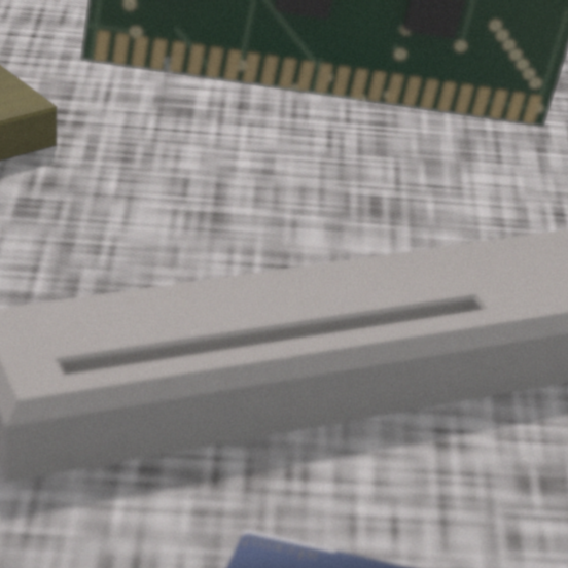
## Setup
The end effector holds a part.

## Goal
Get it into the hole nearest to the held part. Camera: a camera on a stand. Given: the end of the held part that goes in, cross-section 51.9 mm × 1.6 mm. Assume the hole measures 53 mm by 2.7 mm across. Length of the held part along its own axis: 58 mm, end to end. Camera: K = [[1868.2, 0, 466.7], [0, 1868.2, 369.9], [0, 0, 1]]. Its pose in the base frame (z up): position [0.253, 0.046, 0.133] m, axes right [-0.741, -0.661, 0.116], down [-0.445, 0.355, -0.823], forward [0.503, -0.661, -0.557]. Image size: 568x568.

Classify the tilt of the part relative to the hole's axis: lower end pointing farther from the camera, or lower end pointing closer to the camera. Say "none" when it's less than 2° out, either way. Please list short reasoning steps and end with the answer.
If it were straight, the part would be seen about 64° from end-on
It's seen about 60° from end-on
Its rear end leans 64 - 60 = 4° closer to the camera, so its lower end points farther from the camera
Final answer: farther
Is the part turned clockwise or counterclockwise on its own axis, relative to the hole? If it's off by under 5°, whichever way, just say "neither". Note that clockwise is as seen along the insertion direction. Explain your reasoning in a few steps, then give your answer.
Across its lower end, its midline runs from [86, 58] to [536, 123]
Matched to the hole, that would run from [95, 95] to [518, 88]
So it's rolled about 17° clockwise
Final answer: clockwise
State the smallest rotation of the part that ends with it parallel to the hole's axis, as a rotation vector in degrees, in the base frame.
[-2, 8, 0]
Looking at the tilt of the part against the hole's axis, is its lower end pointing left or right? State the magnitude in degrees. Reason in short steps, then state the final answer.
Lower end at [318, 91]
10 mm back along its center line: [336, 12]
If it were straight, that would be at [325, 7]
The difference has a component of 11.6 px right
At about 9.34 px/mm, that's 11.6 / 9.34 = 1.2 mm
Its rear end leans asin(1.2 / 10) = 7° that way, so its lower end points left
Final answer: 7° left
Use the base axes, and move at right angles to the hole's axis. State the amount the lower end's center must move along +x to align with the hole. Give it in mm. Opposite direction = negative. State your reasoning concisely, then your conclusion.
Move right ≈ -2.3 mm, along [-0.72, -0.69, 0.00]
Move farther from the camera ≈ -0.7 mm, along [0.69, -0.72, 0.00]
x: -2.3 × -0.72 + -0.7 × 0.69 = 1.2 mm
Final answer: 1.2
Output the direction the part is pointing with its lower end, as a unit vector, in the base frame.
[0.14, 0.03, -0.99]
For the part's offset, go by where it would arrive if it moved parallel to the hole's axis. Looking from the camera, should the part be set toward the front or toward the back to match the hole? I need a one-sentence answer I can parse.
It should be set toward the front.
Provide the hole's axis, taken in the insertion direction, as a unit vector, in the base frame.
[0.00, 0.00, -1.00]
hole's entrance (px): [280, 332]
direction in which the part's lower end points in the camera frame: [-0.24, 0.76, 0.60]
